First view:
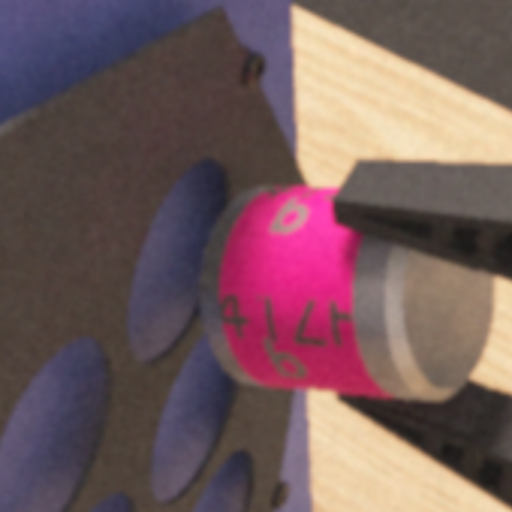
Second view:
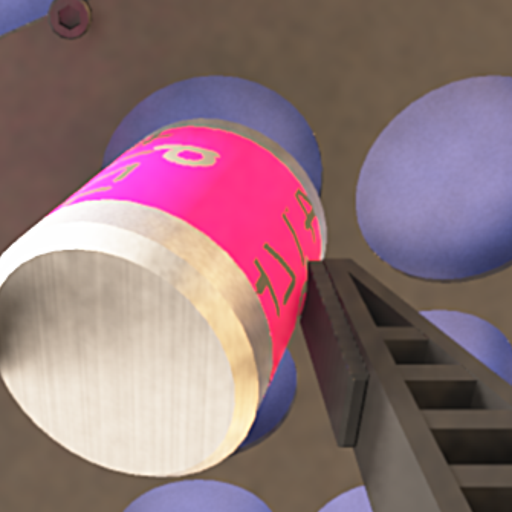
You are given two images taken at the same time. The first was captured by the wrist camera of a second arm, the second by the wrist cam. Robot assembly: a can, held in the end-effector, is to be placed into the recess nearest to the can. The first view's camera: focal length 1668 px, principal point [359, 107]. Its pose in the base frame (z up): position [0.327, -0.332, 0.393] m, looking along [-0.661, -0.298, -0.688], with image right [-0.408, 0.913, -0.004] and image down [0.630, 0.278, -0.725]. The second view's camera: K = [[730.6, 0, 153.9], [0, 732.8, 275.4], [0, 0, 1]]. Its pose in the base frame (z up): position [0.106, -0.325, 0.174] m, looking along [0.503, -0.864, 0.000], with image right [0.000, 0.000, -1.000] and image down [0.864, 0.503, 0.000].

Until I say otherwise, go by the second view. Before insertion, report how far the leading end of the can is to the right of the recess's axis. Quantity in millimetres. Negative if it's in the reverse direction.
0

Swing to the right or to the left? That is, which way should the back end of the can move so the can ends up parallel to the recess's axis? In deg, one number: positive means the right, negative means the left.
22.3

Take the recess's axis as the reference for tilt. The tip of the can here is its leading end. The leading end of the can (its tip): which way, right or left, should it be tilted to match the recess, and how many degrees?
Left, 22.3°

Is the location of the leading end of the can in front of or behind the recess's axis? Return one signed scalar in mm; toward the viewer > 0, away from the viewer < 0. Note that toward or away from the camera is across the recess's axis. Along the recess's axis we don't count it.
0

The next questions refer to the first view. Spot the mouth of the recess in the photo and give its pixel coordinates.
[183, 260]

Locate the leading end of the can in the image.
[252, 285]

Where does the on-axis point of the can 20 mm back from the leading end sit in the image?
[346, 289]

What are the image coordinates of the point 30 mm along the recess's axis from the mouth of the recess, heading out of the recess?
[333, 312]

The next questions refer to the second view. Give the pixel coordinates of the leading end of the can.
[218, 222]

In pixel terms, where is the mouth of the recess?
[211, 187]

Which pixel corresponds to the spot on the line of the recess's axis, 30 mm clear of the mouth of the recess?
[225, 273]

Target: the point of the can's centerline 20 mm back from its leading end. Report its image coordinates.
[171, 282]

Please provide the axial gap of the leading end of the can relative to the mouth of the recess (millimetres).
14

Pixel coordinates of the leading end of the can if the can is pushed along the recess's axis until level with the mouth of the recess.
[212, 186]

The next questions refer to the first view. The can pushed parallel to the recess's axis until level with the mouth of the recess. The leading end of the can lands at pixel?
[183, 260]
